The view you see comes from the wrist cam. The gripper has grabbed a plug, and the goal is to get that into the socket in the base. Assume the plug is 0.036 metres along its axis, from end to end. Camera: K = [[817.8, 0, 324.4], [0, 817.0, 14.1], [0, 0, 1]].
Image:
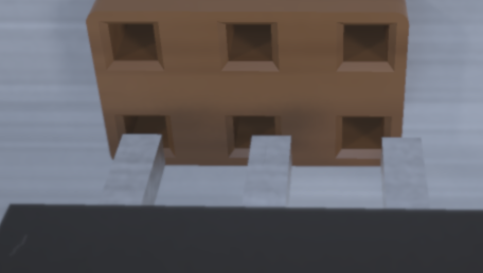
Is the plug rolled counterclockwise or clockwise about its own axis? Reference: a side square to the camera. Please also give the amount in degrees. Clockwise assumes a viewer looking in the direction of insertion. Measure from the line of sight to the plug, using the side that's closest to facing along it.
6 degrees counterclockwise
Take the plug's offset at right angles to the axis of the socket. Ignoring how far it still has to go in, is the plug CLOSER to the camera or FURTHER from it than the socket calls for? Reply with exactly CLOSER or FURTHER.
FURTHER
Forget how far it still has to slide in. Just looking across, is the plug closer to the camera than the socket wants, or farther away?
farther away
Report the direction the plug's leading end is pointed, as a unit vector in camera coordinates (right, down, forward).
[0.02, -0.51, 0.86]
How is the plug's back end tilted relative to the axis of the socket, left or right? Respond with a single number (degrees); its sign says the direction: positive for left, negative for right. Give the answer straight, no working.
1
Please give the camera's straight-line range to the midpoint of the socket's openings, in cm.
8.8 cm
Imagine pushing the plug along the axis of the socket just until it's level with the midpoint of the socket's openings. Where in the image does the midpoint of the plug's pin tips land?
[280, 124]
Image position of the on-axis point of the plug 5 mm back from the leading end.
[270, 236]
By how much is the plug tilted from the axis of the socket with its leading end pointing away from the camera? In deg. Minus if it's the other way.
1
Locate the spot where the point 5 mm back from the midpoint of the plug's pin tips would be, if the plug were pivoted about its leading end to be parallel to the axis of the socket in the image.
[270, 237]
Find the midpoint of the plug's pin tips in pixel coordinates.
[274, 198]
